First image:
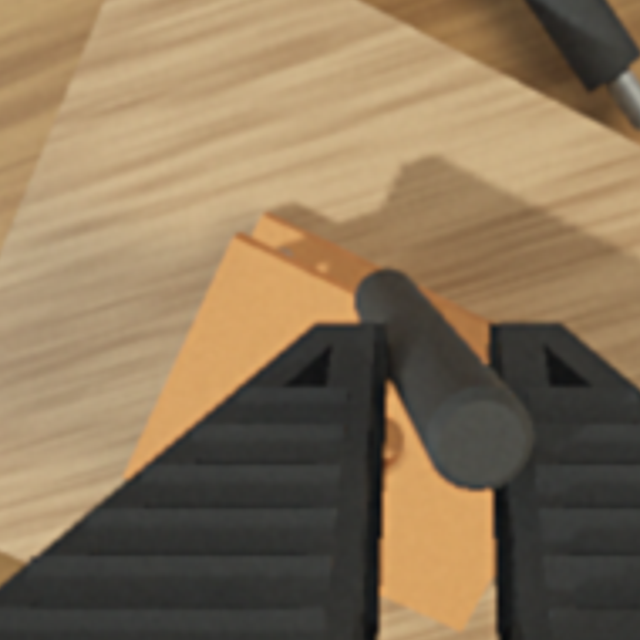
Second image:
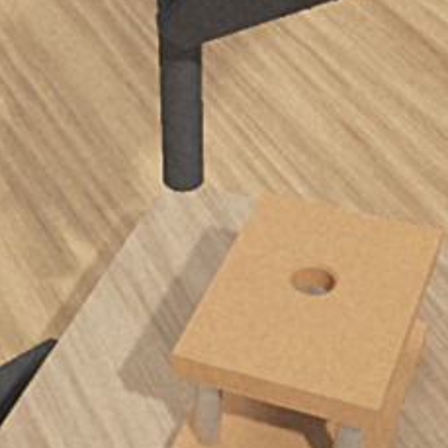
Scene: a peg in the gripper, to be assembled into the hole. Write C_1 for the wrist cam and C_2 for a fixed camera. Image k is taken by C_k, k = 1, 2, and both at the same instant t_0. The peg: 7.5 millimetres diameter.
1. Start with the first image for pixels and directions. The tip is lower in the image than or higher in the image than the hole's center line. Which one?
Higher

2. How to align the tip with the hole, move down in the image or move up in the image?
Down

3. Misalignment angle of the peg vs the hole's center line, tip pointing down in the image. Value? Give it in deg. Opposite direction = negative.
+1

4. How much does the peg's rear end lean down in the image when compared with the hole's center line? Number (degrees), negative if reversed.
-1

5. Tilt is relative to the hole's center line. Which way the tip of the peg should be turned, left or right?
It should be turned to the right.
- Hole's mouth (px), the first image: (374, 444)
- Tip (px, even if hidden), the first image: (385, 299)
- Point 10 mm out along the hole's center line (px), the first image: (369, 468)
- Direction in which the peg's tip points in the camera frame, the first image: [-0.17, -0.21, 0.96]
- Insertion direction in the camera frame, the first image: [0.00, -0.23, 0.97]
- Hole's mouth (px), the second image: (313, 278)
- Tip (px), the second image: (183, 184)
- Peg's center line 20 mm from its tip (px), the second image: (181, 82)
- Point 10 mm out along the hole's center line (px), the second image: (316, 237)
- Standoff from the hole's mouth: 22 mm
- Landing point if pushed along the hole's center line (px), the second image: (183, 276)
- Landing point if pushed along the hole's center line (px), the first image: (393, 268)
